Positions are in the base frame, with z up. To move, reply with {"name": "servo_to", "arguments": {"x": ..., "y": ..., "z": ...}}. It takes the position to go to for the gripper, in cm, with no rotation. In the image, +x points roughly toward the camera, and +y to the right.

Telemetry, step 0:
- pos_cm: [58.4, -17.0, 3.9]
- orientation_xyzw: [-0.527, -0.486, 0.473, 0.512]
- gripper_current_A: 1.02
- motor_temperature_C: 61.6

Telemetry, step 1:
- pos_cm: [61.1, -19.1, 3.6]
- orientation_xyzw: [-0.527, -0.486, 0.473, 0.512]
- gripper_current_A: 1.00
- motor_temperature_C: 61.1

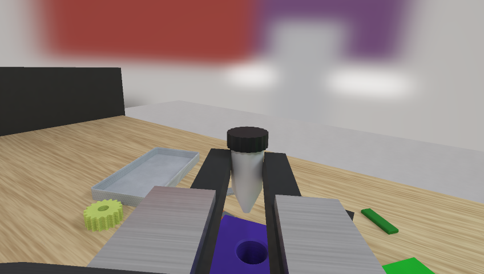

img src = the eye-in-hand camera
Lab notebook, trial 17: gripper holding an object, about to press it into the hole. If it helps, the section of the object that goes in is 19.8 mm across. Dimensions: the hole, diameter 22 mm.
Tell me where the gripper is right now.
[61.1, -19.1, 3.6]
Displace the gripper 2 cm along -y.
{"name": "servo_to", "arguments": {"x": 61.1, "y": -21.1, "z": 3.6}}
